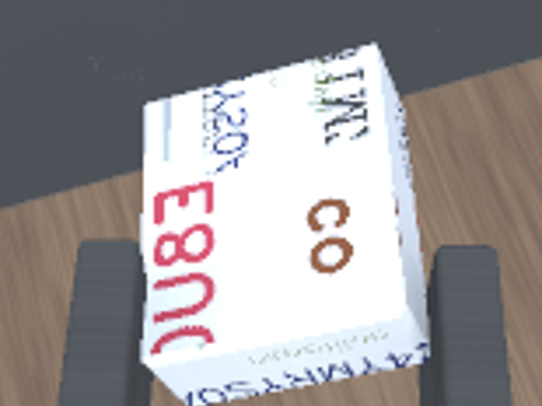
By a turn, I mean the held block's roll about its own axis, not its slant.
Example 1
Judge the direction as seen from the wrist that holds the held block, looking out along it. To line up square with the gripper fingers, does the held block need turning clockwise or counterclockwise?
Clockwise
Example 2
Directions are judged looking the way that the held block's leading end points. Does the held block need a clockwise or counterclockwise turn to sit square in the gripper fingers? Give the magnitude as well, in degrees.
Clockwise, 20 degrees
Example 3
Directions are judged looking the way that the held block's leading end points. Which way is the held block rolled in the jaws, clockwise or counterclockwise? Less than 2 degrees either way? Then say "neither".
Counterclockwise
